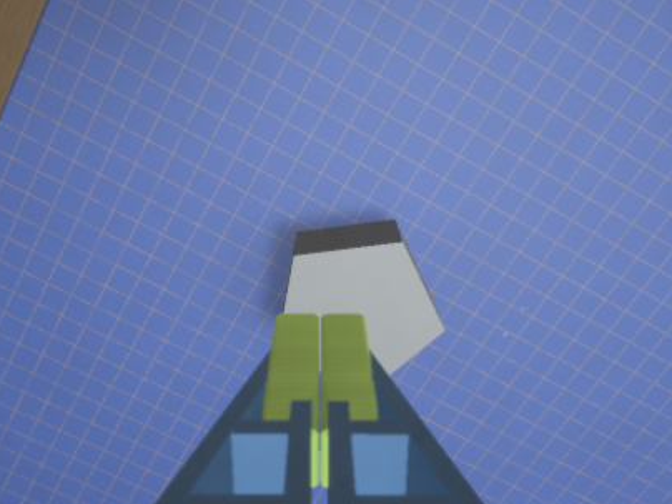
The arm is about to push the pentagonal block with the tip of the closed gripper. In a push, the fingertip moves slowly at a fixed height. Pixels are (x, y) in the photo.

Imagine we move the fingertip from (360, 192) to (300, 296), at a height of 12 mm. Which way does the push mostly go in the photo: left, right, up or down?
down

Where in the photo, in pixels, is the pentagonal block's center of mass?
(355, 301)

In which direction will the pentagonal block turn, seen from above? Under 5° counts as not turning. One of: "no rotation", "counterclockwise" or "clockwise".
counterclockwise
